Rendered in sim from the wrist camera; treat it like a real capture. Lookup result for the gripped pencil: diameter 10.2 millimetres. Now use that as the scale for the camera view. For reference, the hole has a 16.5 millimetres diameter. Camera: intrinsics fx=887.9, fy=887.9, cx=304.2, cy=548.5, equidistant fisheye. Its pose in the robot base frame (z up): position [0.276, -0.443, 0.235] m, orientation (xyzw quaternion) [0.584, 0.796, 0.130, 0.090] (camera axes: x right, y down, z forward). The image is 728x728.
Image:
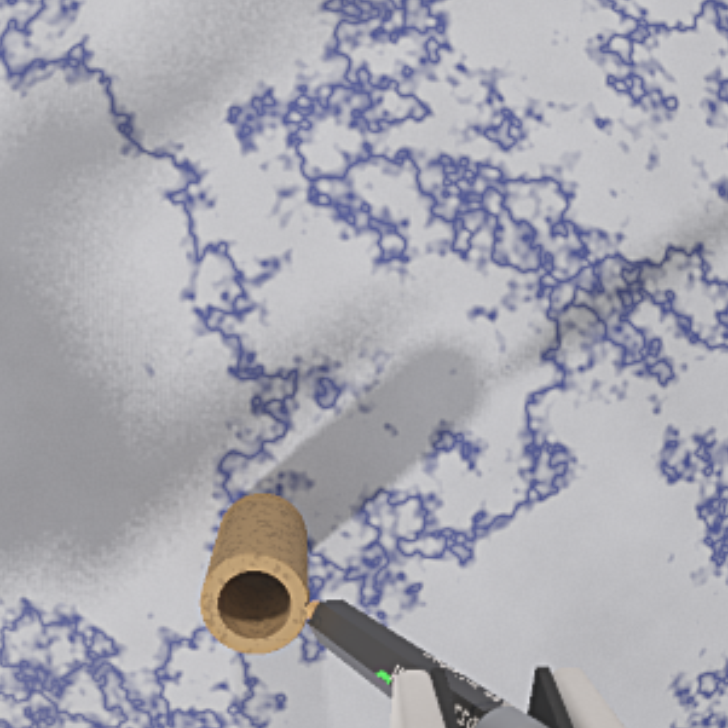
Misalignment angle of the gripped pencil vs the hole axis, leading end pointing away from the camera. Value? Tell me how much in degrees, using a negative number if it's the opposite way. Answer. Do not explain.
8
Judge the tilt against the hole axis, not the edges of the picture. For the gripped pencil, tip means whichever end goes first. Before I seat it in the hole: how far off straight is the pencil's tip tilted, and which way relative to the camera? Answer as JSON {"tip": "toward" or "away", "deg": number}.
{"tip": "away", "deg": 8}
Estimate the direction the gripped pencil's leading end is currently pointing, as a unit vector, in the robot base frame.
[0.20, -0.29, -0.94]
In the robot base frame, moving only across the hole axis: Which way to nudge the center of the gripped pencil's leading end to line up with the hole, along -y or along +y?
-y
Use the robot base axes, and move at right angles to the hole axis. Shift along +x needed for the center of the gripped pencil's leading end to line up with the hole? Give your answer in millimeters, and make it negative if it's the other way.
4
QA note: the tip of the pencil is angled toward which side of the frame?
Left
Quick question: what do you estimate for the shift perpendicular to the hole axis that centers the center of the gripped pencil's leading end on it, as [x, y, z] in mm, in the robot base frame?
[4.1, -11.0, 0.0]
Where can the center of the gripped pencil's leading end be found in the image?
(307, 604)
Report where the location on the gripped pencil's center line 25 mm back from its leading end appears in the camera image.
(351, 635)
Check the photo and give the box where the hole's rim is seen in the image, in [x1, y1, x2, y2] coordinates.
[217, 570, 291, 639]
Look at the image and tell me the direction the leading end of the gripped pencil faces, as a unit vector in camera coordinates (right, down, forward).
[-0.35, -0.19, 0.92]
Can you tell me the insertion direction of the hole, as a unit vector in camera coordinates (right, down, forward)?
[-0.01, -0.31, 0.95]
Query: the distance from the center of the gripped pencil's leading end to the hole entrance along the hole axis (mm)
1
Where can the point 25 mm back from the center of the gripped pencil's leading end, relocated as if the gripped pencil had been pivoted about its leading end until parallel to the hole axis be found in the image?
(308, 652)
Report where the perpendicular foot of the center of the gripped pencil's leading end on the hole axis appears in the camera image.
(254, 607)
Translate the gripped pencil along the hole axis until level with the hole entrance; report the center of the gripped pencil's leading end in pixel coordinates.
(307, 602)
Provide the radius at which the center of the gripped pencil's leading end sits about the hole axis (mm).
12
